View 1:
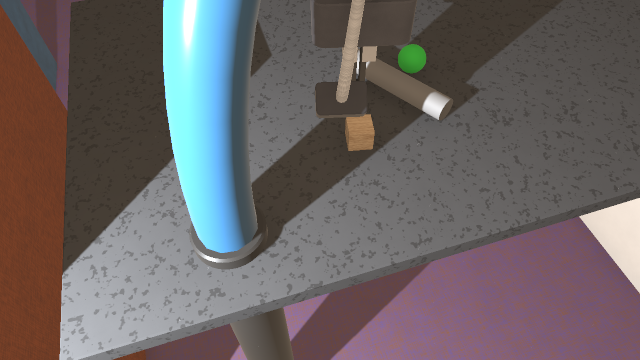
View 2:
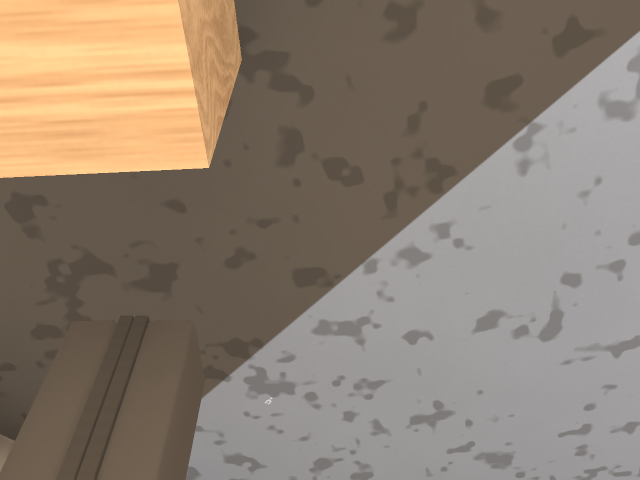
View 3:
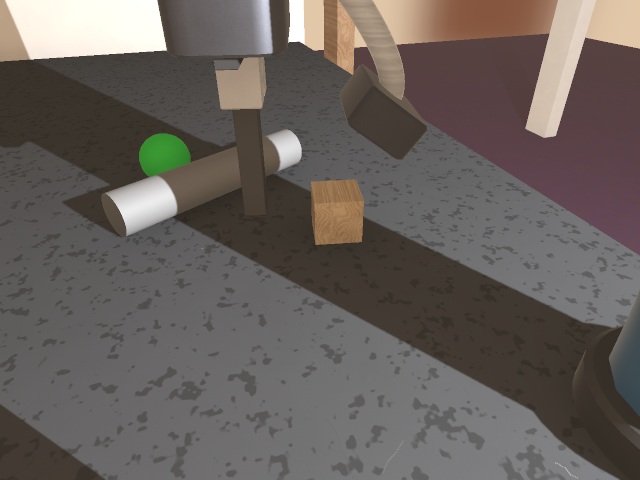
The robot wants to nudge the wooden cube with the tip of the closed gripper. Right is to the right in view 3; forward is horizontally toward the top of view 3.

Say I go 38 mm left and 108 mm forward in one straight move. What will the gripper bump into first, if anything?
The plastic rod
